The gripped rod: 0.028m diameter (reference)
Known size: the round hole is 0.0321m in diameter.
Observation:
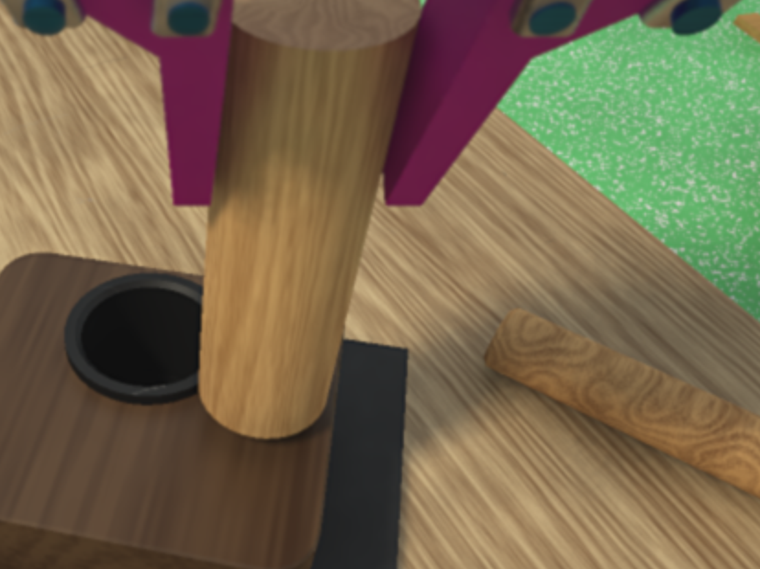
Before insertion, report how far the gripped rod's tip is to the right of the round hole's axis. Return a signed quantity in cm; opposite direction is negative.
2.6
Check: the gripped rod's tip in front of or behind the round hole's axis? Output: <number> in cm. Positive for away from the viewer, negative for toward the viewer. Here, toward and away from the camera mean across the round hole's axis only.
-1.7
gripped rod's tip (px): (262, 386)
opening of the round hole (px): (148, 330)
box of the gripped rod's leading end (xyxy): [199, 340, 327, 438]
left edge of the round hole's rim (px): (81, 326)
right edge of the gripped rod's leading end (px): (327, 390)
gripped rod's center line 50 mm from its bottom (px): (289, 199)
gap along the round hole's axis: 0.2 cm
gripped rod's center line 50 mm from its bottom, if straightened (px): (289, 199)
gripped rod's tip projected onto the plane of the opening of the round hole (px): (261, 393)
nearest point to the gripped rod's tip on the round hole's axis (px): (148, 323)
